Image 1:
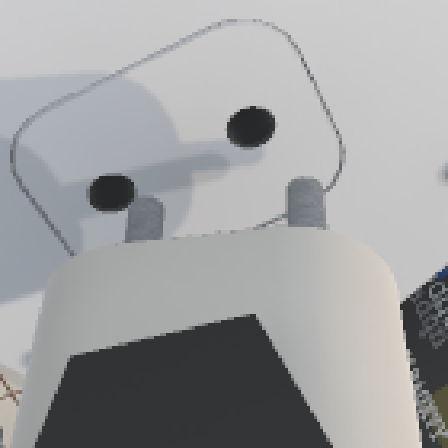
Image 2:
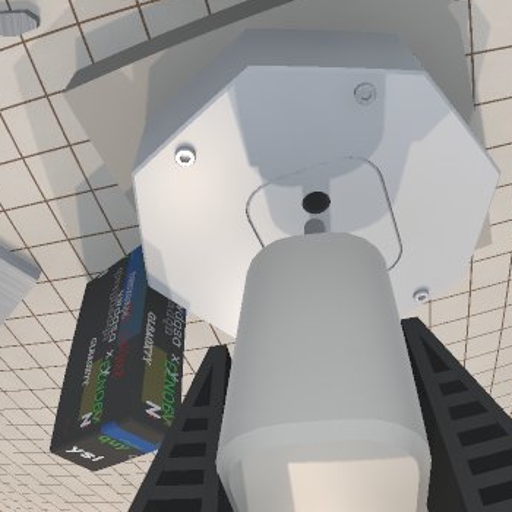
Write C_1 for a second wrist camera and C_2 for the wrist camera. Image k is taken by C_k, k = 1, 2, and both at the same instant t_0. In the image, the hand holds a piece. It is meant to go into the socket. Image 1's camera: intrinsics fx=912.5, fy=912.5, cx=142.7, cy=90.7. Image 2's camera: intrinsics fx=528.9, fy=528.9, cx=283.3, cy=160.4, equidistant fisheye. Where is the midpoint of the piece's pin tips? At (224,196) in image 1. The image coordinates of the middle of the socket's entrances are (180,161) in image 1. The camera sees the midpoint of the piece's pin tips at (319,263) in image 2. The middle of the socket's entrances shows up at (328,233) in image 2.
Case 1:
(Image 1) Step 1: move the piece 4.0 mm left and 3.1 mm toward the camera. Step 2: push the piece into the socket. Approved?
Not yet. Tilt the piece's back end 12.6 degrees right and 5.1 degrees toward the camera, pivoting on its leading end. Turn it 12.2 degrees counterclockwise, as seen from its back end. Then make that move, and slide it straight in.

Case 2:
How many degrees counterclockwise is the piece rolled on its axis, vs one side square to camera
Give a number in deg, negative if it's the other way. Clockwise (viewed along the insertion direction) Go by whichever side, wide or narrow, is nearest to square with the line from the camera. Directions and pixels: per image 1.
12.7

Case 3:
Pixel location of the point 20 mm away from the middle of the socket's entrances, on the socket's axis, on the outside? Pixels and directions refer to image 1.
(207,272)

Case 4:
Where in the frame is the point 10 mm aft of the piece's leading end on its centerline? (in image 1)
(222,261)

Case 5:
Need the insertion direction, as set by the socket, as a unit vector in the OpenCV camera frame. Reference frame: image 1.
[-0.10, -0.51, 0.86]

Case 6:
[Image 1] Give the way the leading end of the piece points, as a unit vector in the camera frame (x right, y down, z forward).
[0.09, -0.62, 0.78]

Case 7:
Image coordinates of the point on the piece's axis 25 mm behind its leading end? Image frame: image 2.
(322,338)

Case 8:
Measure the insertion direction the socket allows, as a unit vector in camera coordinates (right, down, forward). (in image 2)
[-0.08, -0.55, 0.83]

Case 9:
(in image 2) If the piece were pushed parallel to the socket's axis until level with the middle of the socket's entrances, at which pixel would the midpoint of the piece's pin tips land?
(316,248)

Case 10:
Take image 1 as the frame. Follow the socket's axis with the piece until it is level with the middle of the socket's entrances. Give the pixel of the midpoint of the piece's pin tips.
(217,172)

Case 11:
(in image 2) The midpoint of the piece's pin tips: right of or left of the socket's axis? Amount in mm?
3.4 mm left

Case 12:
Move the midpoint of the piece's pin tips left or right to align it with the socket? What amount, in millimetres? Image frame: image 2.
3.4 mm right
